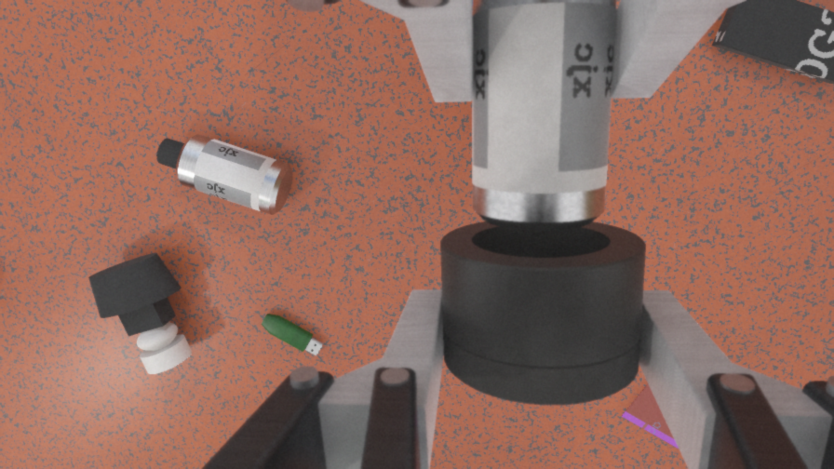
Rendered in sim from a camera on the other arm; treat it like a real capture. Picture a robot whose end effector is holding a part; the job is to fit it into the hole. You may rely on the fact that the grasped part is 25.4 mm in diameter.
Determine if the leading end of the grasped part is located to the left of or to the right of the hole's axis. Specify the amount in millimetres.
Left, 0.6 mm

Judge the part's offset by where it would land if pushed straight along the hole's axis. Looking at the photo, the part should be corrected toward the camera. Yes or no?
No

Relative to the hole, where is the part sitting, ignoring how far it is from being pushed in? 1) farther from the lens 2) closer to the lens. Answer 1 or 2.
2

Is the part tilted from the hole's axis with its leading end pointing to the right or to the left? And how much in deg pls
Left, 1°

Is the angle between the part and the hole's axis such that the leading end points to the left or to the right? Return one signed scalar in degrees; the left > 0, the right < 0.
1
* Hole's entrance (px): (539, 238)
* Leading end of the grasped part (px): (536, 217)
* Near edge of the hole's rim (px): (539, 257)
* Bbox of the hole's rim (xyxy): [472, 223, 610, 257]
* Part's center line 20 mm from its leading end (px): (539, 114)
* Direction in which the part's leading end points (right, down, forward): [0.02, 0.97, 0.24]
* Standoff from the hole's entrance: 5.6 mm
